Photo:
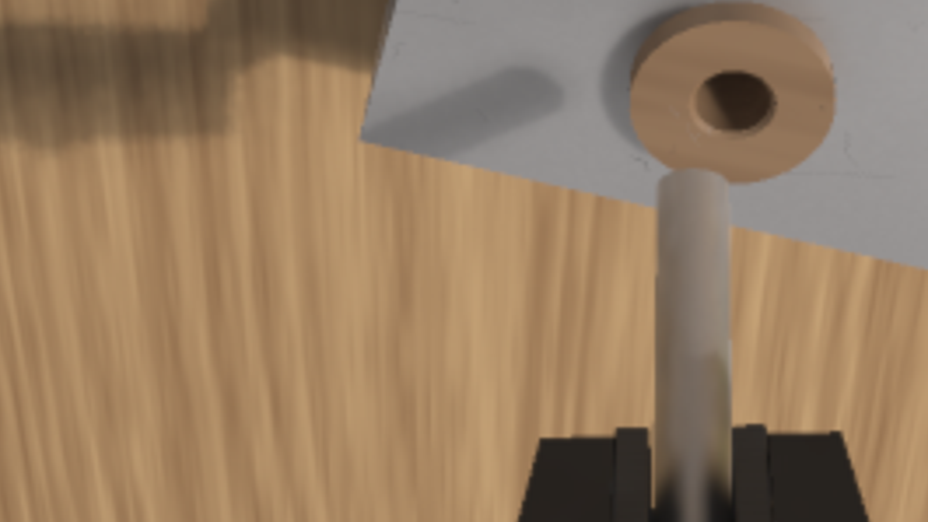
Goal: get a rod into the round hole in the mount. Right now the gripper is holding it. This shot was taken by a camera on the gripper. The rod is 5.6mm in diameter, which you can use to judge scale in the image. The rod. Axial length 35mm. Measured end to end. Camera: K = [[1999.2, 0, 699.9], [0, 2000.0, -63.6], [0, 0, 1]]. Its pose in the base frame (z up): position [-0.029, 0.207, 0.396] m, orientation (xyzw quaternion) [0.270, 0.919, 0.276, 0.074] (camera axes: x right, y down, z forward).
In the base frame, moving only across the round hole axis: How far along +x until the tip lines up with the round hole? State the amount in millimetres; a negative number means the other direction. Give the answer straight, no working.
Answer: -2

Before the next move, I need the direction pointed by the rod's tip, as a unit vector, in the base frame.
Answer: [-0.19, -0.28, -0.94]

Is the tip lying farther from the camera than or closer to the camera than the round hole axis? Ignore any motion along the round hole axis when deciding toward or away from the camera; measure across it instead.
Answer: closer

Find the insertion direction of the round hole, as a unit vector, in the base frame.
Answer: [0.00, 0.00, -1.00]

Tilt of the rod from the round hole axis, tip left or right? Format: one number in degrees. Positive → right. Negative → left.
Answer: 1

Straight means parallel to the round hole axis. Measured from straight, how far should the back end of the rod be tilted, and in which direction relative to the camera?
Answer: 20°, toward the camera

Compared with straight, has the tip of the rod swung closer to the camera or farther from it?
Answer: closer

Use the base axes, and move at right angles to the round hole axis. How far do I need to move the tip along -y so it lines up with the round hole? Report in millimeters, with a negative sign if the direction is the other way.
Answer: -3

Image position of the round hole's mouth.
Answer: (732, 105)

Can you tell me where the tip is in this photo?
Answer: (692, 187)

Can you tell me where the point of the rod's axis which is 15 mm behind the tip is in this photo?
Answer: (692, 365)

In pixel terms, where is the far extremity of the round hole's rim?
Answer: (733, 135)

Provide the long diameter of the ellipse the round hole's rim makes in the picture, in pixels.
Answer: 77

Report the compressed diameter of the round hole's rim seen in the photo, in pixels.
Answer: 60

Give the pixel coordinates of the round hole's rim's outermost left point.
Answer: (694, 106)

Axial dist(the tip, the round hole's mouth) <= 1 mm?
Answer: no

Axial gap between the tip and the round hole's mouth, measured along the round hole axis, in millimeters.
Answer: 12 mm

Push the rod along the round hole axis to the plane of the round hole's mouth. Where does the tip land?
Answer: (691, 93)

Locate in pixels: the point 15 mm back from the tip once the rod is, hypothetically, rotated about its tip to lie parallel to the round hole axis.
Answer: (694, 323)
